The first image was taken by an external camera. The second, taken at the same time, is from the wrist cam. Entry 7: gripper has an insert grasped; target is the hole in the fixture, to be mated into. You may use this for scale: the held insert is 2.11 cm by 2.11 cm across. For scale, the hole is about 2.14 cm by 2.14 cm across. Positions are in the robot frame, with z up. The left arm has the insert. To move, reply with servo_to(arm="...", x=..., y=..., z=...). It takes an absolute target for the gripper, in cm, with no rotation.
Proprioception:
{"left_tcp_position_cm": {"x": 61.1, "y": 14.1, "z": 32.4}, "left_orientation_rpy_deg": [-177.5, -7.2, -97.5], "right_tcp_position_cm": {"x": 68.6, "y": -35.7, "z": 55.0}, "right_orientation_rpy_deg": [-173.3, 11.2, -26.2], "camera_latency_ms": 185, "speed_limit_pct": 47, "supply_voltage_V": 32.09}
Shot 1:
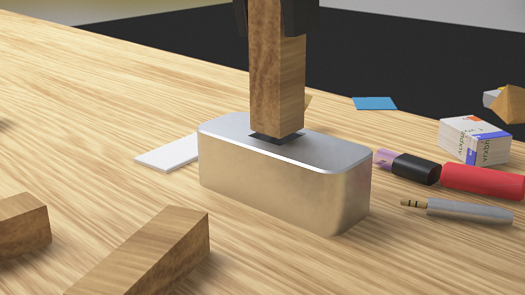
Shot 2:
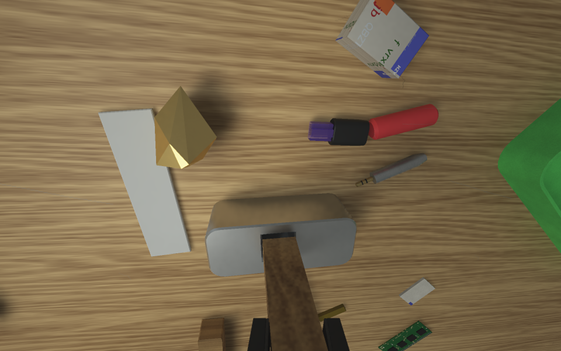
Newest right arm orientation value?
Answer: [-173.3, 11.2, -26.2]

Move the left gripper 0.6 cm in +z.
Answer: servo_to(arm="left", x=61.1, y=14.1, z=33.0)

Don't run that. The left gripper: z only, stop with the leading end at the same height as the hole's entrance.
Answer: servo_to(arm="left", x=61.1, y=14.1, z=32.1)
